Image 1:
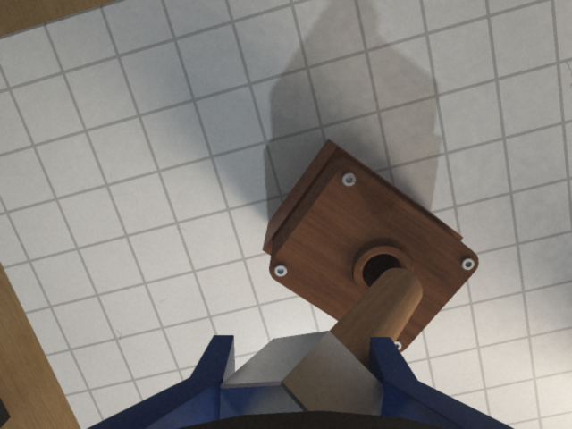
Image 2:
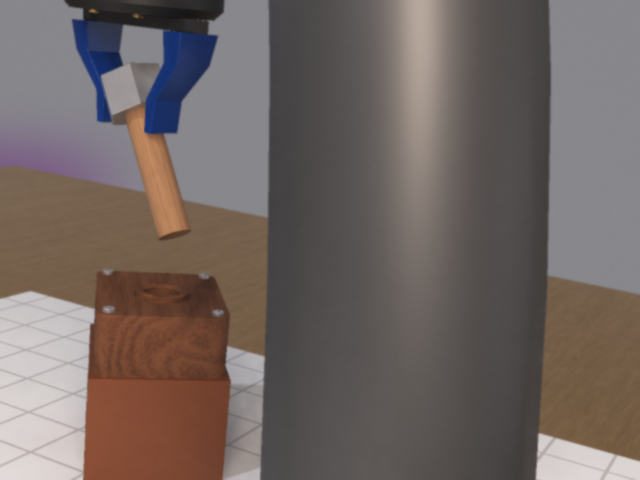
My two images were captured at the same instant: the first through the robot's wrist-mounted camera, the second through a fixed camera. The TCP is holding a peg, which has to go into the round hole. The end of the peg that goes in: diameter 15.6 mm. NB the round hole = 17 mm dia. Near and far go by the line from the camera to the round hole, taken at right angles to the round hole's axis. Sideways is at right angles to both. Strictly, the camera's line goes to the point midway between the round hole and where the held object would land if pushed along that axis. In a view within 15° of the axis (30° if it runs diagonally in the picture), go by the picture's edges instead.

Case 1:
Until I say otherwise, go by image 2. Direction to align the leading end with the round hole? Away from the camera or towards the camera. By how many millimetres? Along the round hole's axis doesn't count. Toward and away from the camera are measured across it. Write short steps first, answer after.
Image 2: leading end at (174,235), round hole at (162,289)
Image 1: leading end at (399,288), round hole at (383,273)
Let g be the gap along the axis, d the offset away from image 2's camera, and s the offset to the right in image 2
s ≈ 4.2 mm
In image 2 it looks 25.7 mm out along the axis: 0.96 g + 0.28 d = 25.7
In image 1 it looks 7.1 mm out along the axis: 0.45 g - 0.83 d - 0.32 s = 7.1
Solving: g = 25.7 mm, d = 3.7 mm
Final answer: towards, 3.7 mm
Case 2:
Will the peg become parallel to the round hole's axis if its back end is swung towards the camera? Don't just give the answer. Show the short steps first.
If it were straight, the peg would be seen about 77° from end-on
It's seen about 101° from end-on
Its back end leans 101 - 77 = 24° away from the camera, so its leading end points towards the camera
Final answer: yes
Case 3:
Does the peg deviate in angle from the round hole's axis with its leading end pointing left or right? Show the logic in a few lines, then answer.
Leading end at (174,235)
50 mm back along its center line: (146,135)
If it were straight, that would be at (182,128)
The difference has a component of 35.5 px left
At about 2.18 px/mm, that's 35.5 / 2.18 = 16.3 mm
Its back end leans asin(16.3 / 50) = 19° that way, so its leading end points right
Final answer: right
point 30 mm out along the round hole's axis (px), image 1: (402,308)
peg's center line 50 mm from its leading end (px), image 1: (342,364)
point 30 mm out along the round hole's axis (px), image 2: (166,227)
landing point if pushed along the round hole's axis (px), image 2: (171,288)
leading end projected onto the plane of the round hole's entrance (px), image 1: (383,261)
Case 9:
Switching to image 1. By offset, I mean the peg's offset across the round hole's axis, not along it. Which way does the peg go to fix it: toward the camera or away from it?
Away from the camera, 4.9 mm.
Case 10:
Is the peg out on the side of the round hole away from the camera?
No
